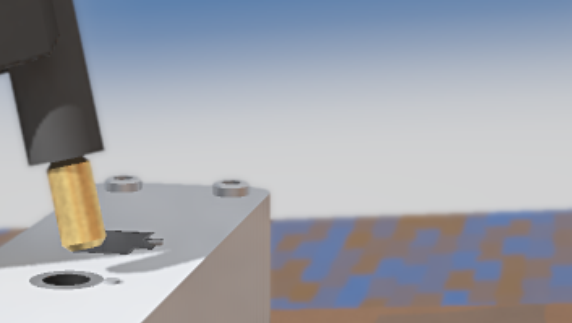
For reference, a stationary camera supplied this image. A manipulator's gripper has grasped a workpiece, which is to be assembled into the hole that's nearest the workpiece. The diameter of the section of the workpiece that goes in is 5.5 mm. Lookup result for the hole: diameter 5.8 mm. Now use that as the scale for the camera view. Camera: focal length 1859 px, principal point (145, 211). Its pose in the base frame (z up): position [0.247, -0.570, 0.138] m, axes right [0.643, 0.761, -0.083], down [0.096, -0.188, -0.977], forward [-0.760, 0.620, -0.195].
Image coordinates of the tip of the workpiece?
(85, 247)

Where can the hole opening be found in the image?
(66, 280)

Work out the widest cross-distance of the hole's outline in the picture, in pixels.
48 px

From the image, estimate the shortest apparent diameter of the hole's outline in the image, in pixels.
12 px

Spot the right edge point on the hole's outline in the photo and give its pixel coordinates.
(90, 279)

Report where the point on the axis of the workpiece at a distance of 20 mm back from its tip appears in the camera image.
(51, 85)

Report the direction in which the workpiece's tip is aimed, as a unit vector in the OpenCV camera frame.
[0.21, 0.98, 0.06]

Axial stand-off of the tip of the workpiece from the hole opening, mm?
3.7 mm

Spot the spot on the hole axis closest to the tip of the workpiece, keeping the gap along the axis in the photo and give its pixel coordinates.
(65, 250)

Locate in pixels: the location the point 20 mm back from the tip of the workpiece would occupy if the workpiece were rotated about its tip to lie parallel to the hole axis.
(82, 83)

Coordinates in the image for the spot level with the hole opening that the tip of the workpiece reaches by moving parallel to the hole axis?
(86, 277)

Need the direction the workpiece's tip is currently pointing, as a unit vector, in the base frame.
[0.18, 0.01, -0.98]

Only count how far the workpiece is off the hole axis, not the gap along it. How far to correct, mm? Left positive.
2.4 mm

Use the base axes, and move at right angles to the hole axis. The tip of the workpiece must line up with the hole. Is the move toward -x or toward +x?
-x

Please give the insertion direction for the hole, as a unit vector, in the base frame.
[-0.06, -0.04, -1.00]

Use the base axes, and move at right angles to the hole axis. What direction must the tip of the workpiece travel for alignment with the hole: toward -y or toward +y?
-y

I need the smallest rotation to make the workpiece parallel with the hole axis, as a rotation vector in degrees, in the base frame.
[-3, 14, 0]

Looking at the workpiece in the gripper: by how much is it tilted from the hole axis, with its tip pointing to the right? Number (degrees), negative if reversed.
+11

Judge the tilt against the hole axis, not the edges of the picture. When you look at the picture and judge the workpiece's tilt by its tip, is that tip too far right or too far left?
The tip is too far right.

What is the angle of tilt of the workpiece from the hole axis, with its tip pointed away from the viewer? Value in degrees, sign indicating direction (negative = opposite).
-10
